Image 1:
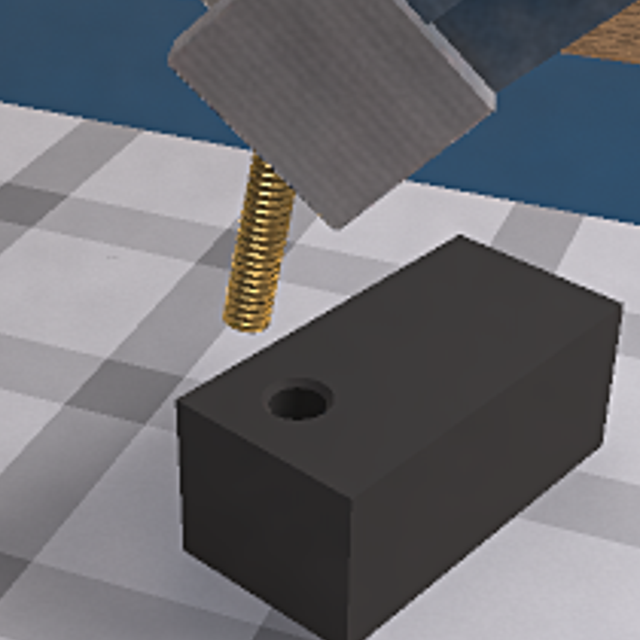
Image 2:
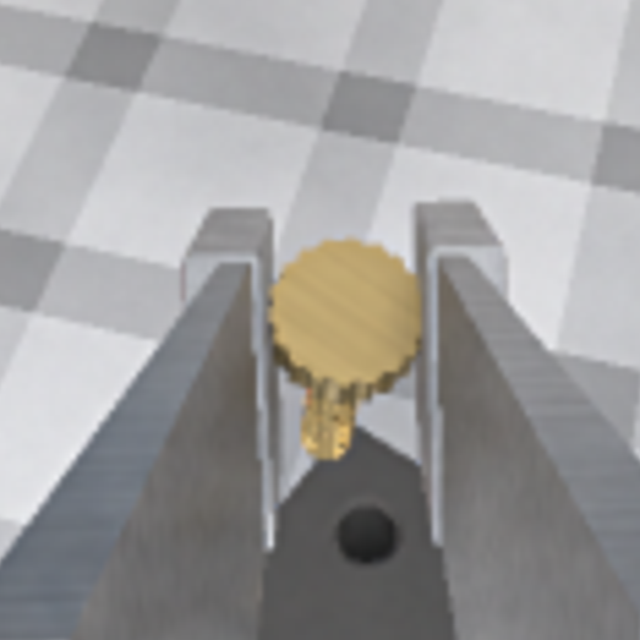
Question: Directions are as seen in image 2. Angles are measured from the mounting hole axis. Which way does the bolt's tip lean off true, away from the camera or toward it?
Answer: Away

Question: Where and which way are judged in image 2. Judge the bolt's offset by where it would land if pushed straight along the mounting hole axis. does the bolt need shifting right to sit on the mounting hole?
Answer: yes

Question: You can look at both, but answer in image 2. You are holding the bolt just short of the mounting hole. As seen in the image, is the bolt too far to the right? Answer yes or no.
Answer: No

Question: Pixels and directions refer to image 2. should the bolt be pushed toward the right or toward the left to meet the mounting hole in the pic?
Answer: toward the right

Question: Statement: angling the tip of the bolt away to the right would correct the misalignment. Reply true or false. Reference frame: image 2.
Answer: true

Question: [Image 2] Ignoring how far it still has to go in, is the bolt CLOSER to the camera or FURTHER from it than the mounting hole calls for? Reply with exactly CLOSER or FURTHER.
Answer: FURTHER
